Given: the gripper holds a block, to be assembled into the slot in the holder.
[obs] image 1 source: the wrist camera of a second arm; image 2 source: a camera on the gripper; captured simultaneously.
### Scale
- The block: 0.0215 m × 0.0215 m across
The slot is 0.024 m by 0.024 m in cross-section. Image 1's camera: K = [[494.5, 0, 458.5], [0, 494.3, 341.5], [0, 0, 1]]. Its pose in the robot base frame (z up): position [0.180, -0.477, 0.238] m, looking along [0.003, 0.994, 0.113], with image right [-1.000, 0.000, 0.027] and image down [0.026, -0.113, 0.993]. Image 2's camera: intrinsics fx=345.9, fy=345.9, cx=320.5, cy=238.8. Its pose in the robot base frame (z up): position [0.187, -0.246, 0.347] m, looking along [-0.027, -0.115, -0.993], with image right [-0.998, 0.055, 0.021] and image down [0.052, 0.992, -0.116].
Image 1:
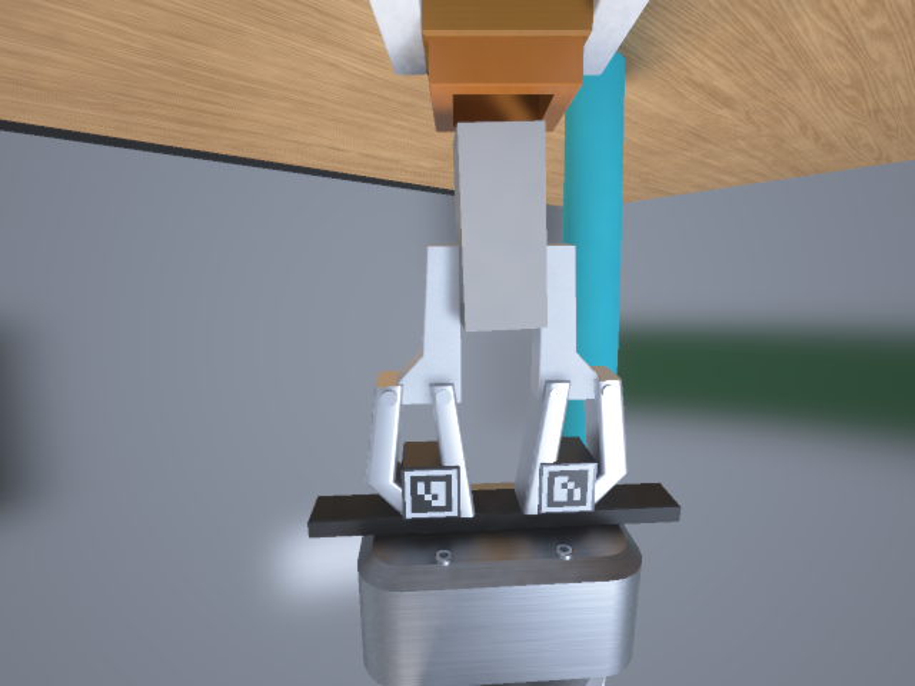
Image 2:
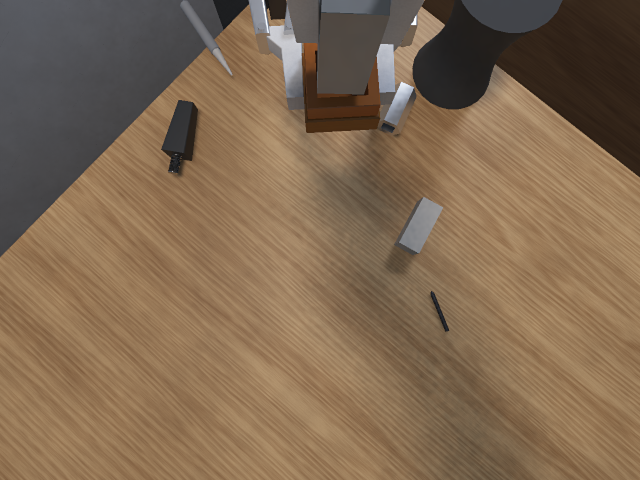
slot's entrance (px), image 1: (499, 112)
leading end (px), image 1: (495, 132)
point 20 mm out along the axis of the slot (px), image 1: (498, 191)
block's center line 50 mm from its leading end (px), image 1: (500, 320)
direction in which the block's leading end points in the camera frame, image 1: [-0.04, -0.99, -0.16]
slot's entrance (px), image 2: (341, 72)
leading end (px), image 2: (340, 71)
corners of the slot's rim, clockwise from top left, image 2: (315, 50), (365, 47), (368, 95), (317, 97)
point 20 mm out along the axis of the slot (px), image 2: (344, 44)
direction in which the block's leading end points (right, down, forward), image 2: [-0.04, 0.07, 1.00]
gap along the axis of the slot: 4 mm
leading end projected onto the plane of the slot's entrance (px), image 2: (340, 77)
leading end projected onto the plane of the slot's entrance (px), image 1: (495, 115)
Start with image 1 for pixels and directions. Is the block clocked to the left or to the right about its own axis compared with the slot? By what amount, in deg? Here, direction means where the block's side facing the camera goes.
right, 4°
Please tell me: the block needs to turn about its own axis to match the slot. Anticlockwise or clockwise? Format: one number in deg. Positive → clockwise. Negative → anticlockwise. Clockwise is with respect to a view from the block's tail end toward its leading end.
-4
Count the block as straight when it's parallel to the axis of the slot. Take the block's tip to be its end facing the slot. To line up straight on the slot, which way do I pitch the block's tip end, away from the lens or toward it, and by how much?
Away from the lens, 3°
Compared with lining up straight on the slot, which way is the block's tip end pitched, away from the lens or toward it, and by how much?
Toward the lens, 3°
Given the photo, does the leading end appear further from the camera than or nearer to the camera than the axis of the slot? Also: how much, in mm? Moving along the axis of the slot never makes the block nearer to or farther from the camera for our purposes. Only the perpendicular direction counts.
further, 2 mm
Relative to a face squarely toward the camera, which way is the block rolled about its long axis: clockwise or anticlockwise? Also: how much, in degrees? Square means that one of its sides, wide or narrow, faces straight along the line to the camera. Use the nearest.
clockwise, 8°
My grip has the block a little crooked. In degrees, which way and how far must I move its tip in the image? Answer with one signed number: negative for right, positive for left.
-2°
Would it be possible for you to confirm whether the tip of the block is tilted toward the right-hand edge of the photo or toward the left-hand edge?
It is tilted toward the left-hand edge.
